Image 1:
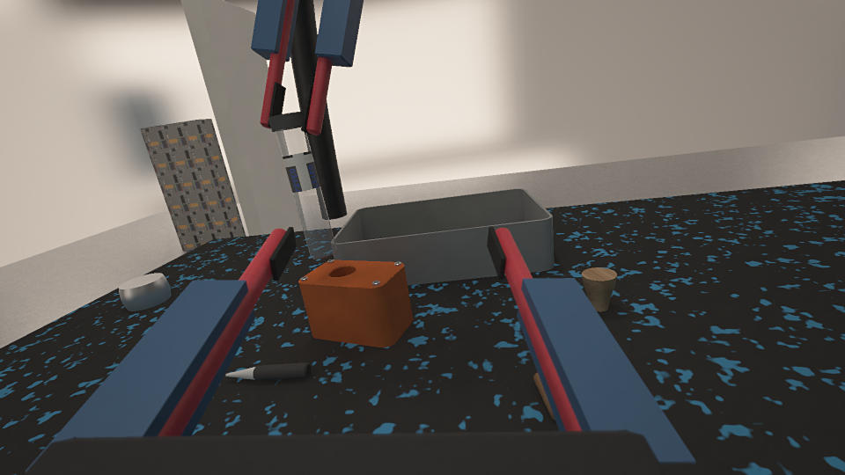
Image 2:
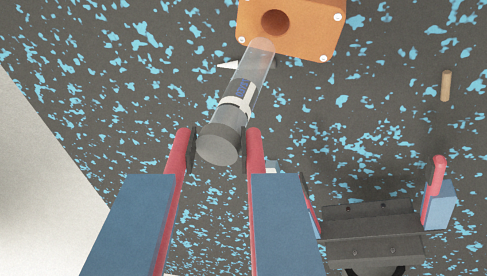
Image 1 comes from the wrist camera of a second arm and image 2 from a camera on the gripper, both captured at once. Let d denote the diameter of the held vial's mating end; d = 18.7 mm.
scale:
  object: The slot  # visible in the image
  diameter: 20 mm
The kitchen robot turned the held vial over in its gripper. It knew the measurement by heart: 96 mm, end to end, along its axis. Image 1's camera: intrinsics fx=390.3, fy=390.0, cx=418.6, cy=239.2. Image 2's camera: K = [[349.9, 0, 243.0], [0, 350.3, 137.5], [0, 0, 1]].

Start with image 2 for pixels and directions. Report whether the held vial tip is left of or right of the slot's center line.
left
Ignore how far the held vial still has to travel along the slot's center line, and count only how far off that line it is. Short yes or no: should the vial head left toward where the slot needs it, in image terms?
No
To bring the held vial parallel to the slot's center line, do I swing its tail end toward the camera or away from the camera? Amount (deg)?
0°
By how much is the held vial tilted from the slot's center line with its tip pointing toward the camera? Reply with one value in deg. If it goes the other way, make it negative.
0
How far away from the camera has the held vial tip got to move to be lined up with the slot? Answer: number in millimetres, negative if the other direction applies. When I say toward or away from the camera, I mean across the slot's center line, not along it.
-10.7
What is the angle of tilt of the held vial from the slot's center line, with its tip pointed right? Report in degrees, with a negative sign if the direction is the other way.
4
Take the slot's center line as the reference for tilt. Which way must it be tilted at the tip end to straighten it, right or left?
left
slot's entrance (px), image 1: (342, 271)
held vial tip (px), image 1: (324, 254)
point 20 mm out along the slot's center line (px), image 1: (336, 245)
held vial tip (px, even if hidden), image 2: (262, 48)
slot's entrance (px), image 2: (275, 23)
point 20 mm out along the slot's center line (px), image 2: (270, 39)
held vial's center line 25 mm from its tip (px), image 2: (252, 69)
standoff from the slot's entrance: 17.0 mm
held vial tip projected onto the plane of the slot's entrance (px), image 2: (266, 35)
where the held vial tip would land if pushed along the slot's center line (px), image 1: (329, 276)
